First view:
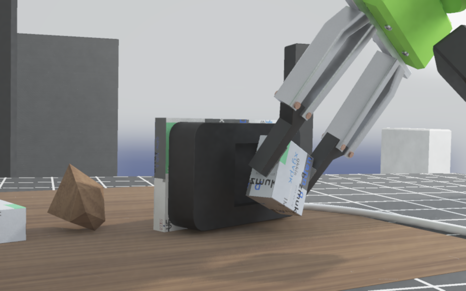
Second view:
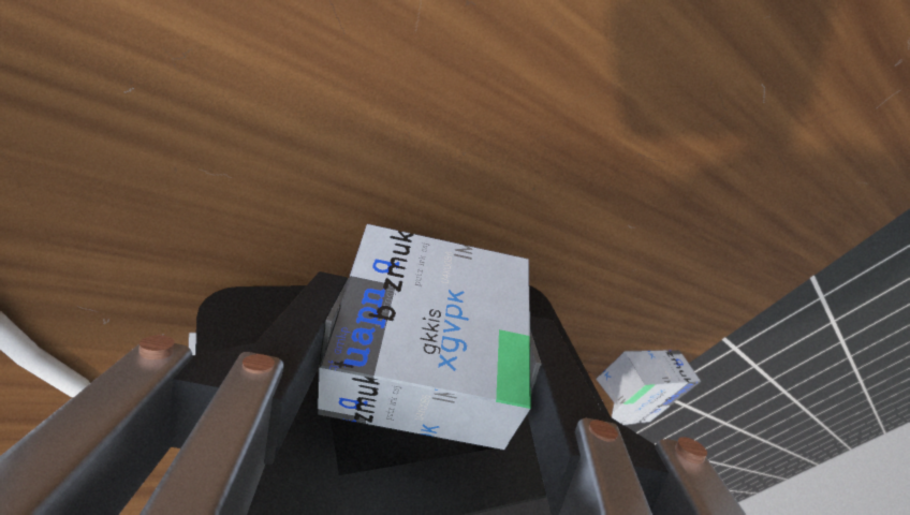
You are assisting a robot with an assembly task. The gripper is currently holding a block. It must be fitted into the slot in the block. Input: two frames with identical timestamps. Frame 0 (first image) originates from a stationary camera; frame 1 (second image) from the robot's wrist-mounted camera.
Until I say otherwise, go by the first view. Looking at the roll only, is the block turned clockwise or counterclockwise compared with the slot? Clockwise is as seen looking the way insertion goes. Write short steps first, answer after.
Across its leading end, its midline runs from (261, 204) to (275, 146)
Matched to the slot, that would run from (268, 205) to (269, 144)
So it's rolled about 23° clockwise
Final answer: Clockwise
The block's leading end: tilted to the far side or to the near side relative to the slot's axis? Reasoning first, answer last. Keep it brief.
If it were straight, the block would be seen about 50° from end-on
It's seen about 58° from end-on
Its tail end leans 58 - 50 = 8° to the far side, so its leading end points to the near side
Final answer: Near side
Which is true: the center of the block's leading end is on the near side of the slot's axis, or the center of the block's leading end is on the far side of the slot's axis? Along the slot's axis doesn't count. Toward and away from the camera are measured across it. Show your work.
The first view: leading end at (268, 175), slot at (255, 173)
The second view: leading end at (425, 353), slot at (407, 381)
Let g be the gap along the axis, d the offset away from the first view's camera, and s the offset downward in the first view
s ≈ 0.2 mm
In the first view it looks 8.7 mm out along the axis: 0.76 g + 0.65 d = 8.7
In the second view it looks 7.9 mm out along the axis: 0.57 g - 0.4 d + 0.71 s = 7.9
Solving: g = 12.6 mm, d = -1.4 mm
Final answer: Near side
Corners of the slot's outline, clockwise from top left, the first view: (235, 143), (276, 142), (274, 201), (234, 207)
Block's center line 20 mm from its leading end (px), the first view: (293, 177)
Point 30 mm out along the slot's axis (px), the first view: (289, 177)
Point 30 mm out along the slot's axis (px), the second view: (441, 311)
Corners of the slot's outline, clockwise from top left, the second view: (315, 320), (456, 314), (505, 446), (338, 475)
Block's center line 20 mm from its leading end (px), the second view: (439, 304)
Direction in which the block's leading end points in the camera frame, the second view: [-0.20, 0.69, 0.70]
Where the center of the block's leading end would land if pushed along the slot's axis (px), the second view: (411, 380)
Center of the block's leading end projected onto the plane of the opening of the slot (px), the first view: (254, 173)
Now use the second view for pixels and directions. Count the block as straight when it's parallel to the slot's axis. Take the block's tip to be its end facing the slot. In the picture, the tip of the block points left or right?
right
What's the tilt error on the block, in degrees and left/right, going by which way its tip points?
6° right
